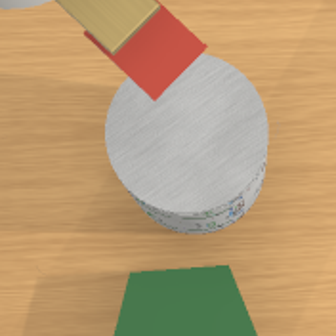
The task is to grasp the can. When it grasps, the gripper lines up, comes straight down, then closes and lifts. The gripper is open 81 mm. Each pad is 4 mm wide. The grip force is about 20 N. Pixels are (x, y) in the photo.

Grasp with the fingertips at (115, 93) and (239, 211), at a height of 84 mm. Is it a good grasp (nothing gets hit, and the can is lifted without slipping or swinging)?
Yes
